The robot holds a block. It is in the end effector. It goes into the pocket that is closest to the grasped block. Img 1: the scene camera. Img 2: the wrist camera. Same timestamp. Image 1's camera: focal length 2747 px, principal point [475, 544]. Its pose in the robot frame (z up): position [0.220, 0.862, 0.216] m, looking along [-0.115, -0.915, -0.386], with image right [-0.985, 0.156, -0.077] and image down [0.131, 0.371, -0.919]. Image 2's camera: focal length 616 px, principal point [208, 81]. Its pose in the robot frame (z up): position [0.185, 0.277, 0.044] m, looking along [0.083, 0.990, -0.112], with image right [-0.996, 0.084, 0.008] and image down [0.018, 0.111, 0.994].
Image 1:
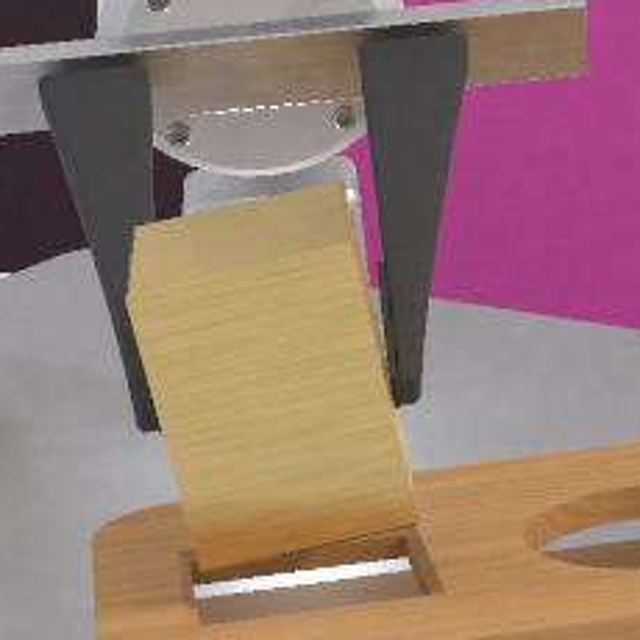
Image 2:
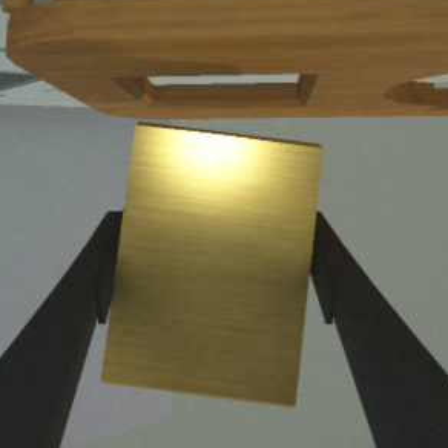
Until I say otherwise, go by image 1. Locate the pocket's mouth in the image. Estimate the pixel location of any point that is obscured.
[305, 571]
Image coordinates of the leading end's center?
[308, 507]
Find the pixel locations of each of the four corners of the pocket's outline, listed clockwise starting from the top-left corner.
[187, 552], [403, 524], [432, 590], [199, 622]
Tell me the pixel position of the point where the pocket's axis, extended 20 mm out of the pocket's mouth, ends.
[293, 460]
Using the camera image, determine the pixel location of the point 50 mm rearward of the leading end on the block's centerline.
[238, 238]
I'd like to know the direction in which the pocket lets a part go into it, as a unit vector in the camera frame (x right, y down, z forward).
[0.09, 0.95, 0.31]
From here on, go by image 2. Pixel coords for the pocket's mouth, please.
[220, 94]
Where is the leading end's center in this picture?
[227, 133]
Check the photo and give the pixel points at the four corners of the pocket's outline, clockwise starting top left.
[121, 79], [308, 76], [297, 105], [153, 107]
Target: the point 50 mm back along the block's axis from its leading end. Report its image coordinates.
[199, 358]
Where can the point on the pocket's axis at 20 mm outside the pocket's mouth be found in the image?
[220, 178]
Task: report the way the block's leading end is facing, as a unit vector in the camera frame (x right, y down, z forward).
[0.12, -0.99, 0.09]
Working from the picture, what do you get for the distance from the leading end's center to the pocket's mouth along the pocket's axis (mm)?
9.9 mm
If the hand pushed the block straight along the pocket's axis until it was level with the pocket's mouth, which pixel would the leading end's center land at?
[226, 90]
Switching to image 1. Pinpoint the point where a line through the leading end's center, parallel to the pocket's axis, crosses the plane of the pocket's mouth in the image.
[314, 561]
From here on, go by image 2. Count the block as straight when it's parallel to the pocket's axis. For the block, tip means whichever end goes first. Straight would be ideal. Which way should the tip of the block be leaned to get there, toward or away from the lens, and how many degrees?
Away from the lens, 6°
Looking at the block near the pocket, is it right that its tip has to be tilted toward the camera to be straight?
No
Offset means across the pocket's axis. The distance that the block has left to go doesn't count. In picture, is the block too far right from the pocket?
Yes
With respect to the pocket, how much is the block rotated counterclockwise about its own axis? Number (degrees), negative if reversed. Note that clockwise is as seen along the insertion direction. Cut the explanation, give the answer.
-5
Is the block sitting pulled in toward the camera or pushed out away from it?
Pulled in toward the camera, 4.7 mm.
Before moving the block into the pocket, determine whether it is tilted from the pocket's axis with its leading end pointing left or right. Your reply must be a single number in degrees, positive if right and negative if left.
+7
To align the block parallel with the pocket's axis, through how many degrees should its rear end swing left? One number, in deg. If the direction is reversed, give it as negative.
-7
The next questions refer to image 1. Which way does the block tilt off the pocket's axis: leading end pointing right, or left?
Right
